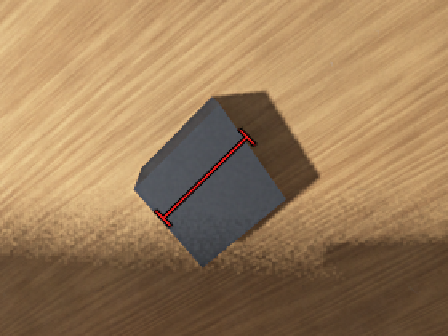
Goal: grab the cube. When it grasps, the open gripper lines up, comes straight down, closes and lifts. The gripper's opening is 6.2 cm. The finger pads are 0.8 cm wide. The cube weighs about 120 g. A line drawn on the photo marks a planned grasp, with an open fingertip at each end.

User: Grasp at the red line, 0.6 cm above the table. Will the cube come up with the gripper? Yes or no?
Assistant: Yes
